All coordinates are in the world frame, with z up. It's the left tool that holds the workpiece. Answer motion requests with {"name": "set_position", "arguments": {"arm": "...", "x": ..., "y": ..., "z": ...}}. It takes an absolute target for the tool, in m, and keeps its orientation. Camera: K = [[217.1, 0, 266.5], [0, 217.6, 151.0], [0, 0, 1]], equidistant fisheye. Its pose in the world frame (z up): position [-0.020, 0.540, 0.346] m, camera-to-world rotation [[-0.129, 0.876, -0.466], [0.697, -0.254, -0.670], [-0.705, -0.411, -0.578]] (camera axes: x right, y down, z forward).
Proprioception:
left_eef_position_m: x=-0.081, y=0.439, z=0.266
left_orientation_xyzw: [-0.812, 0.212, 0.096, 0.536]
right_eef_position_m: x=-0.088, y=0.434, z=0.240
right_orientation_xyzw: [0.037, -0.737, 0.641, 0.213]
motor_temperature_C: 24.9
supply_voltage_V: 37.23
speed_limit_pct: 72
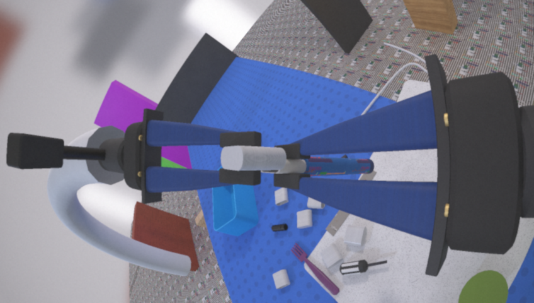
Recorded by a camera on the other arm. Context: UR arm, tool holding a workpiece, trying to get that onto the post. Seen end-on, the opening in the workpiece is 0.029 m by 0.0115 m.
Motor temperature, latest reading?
24.9 C
